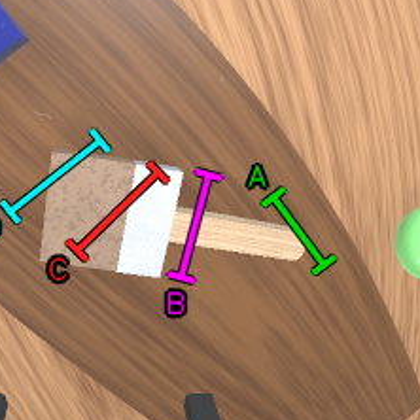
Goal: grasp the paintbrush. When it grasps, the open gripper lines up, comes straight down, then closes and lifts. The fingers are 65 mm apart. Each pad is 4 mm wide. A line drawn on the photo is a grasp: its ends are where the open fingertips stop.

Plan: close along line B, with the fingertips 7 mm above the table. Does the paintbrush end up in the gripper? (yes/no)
yes
